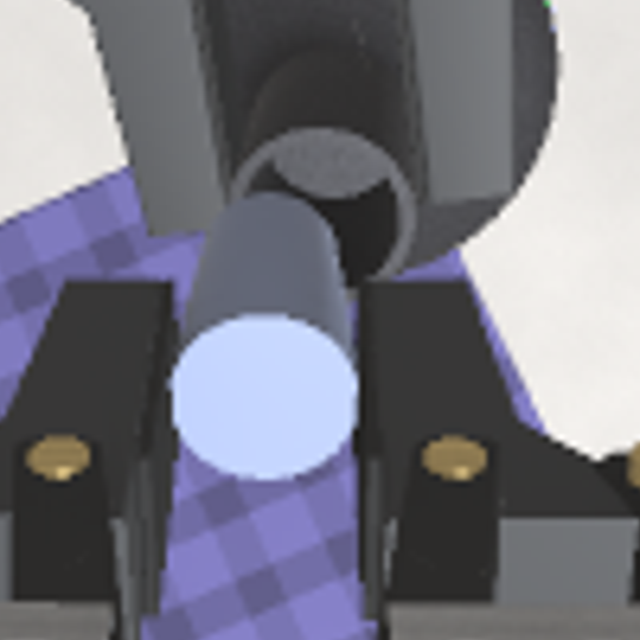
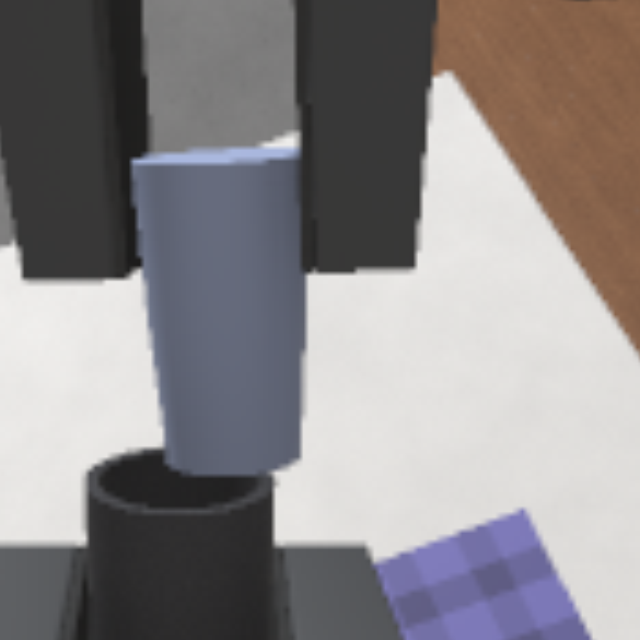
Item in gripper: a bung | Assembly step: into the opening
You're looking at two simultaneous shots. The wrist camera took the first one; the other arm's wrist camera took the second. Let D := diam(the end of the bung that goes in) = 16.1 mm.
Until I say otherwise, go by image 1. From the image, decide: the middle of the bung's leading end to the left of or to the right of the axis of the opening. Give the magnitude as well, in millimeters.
5 mm left

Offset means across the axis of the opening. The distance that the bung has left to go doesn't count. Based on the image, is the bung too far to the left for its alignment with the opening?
Yes

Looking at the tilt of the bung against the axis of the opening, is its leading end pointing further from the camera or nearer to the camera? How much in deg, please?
3° nearer

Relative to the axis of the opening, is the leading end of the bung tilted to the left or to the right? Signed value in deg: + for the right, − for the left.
-4

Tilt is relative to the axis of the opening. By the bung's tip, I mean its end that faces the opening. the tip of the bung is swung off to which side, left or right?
left

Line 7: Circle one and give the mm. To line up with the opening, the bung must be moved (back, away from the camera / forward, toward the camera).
Forward, toward the camera, 4 mm

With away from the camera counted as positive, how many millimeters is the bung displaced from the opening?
4 mm
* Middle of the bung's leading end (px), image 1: x=269, y=254
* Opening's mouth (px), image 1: x=320, y=220
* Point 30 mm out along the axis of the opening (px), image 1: x=301, y=341
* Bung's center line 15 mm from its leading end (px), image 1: x=266, y=321
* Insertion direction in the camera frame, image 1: [0.09, -0.47, 0.88]
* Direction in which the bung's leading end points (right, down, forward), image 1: [0.03, -0.53, 0.85]
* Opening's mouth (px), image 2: x=179, y=478
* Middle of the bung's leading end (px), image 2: x=234, y=457
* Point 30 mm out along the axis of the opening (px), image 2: x=176, y=177
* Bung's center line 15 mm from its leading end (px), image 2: x=226, y=313
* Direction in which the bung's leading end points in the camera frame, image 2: [0.06, 0.91, 0.41]
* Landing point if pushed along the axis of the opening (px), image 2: x=233, y=469
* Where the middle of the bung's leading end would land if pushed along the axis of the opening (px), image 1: x=270, y=249

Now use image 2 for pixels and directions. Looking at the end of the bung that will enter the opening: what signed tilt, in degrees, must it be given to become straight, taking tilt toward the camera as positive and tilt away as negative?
-4°
